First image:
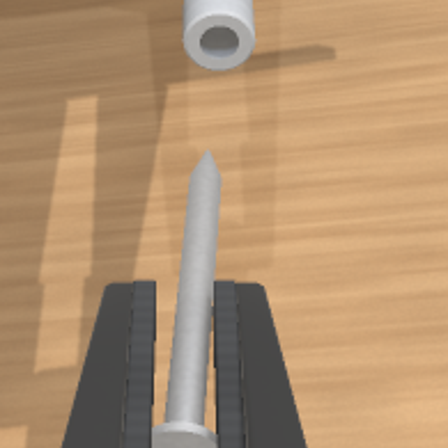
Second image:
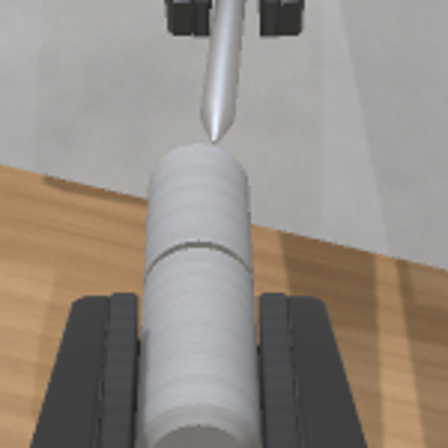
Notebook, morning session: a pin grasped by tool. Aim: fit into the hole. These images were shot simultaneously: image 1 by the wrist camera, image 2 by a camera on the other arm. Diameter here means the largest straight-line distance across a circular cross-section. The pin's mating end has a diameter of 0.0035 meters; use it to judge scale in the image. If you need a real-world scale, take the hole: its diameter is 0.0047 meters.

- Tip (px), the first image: (207, 152)
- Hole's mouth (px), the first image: (219, 42)
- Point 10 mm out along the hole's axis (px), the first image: (221, 89)
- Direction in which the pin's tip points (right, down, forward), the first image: [0.05, -0.58, 0.81]
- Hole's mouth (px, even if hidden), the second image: (198, 185)
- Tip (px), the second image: (214, 143)
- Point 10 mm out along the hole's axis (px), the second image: (198, 132)
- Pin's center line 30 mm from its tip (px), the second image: (229, 10)
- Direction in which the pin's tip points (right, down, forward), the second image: [-0.06, 0.47, -0.88]
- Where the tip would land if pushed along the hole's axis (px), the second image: (215, 228)
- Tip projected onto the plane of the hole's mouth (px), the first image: (206, 72)
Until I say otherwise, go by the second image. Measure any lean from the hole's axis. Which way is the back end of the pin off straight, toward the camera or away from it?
Toward the camera, by 2°.
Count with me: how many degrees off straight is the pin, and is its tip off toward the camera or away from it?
2 degrees, away from the camera.
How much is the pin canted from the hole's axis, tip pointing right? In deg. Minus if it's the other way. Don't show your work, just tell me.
-4
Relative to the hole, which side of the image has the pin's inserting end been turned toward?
Left
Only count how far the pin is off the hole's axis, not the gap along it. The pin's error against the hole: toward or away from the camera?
Away
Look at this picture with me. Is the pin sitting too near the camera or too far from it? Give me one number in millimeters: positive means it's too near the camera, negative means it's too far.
-4 mm
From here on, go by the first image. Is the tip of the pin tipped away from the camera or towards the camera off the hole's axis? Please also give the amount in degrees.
Away, 2°
